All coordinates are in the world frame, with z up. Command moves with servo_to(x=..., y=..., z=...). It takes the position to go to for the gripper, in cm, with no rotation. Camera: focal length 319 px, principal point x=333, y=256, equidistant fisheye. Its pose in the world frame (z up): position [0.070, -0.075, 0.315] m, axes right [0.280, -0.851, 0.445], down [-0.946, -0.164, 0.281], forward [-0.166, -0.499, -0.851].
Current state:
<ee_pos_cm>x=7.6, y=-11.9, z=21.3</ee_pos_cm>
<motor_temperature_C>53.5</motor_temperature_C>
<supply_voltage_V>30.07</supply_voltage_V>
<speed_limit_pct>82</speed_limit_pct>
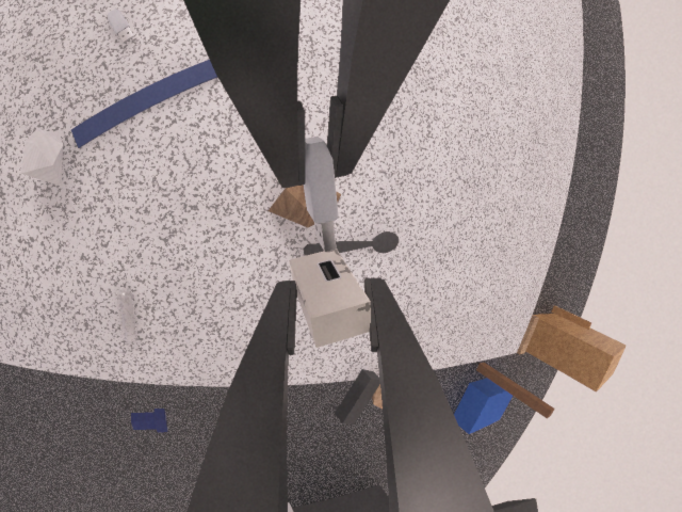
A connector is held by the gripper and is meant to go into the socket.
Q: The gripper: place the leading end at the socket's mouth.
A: servo_to(x=6.5, y=-12.5, z=21.0)
